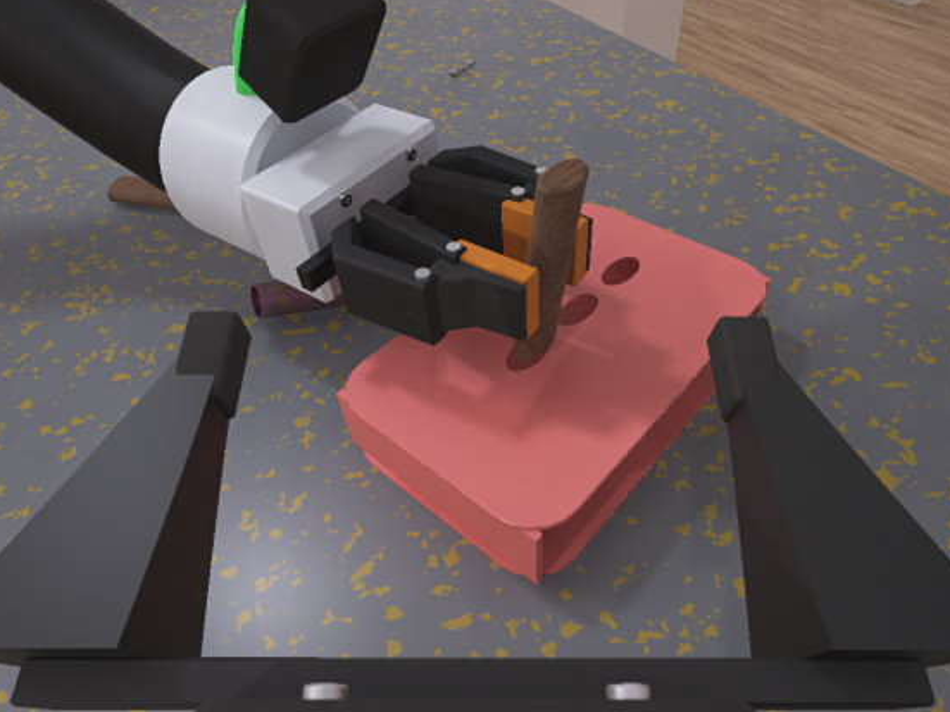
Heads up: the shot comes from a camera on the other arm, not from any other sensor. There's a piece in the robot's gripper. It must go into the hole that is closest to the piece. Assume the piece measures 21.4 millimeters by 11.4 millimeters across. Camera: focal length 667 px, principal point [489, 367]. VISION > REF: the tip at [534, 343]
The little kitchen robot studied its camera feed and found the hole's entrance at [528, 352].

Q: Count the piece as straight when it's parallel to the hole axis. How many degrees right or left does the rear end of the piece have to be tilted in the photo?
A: 7° left.

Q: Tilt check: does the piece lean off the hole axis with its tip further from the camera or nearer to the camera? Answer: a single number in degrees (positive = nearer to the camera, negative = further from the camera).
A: 0

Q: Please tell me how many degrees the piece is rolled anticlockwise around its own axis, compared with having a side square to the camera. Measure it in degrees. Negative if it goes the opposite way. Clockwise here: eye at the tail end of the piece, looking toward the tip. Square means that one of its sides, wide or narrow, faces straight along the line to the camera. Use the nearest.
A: -26

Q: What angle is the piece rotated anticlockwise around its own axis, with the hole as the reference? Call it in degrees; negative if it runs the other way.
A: 6

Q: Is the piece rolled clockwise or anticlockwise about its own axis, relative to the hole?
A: anticlockwise

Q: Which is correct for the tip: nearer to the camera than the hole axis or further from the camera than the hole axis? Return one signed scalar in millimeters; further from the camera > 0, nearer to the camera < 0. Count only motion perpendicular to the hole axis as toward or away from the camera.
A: -0.6

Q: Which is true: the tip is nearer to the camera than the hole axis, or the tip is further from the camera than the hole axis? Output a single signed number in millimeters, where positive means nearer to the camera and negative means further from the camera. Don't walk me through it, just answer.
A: 0.6

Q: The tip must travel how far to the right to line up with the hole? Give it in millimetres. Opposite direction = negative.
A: -2.2

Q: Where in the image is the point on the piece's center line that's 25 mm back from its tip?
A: [543, 289]

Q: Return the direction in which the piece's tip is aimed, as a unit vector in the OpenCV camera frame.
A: [-0.07, 0.68, 0.73]

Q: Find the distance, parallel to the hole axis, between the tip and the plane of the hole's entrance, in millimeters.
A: 5.3 mm

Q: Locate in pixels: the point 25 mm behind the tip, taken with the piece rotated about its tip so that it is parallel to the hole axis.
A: [533, 289]
